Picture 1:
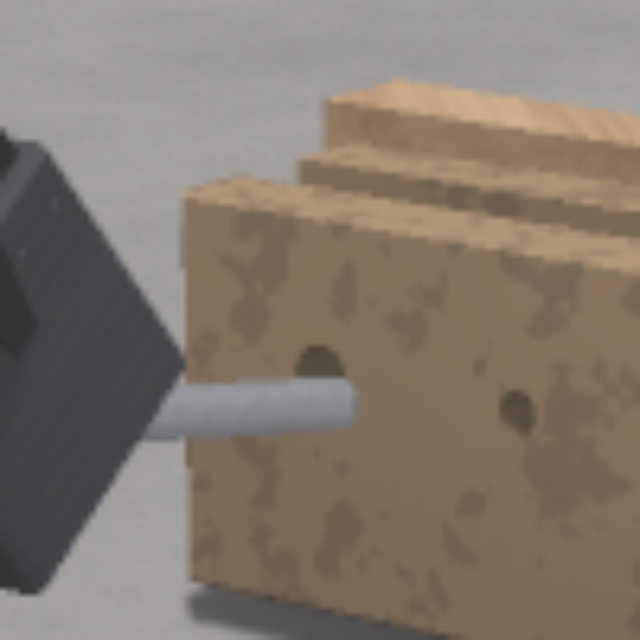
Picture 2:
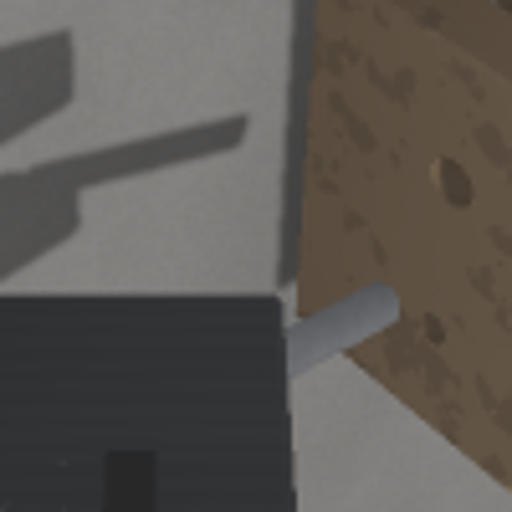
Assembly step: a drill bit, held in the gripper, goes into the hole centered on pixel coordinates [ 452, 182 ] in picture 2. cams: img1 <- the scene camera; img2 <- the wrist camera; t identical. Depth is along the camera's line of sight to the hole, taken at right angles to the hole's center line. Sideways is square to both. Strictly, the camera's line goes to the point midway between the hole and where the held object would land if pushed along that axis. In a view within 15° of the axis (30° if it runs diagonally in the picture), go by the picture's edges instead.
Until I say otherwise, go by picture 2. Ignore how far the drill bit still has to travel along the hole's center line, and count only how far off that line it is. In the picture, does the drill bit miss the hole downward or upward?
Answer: It misses downward in the picture.
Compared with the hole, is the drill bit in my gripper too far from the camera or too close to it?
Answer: It's too far from the camera.
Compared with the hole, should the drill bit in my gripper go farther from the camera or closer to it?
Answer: It should go closer to the camera.
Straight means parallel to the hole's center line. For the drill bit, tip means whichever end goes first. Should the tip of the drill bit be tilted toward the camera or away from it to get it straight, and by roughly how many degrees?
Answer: Toward the camera, 16°
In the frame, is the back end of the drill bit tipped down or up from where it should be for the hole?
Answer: up
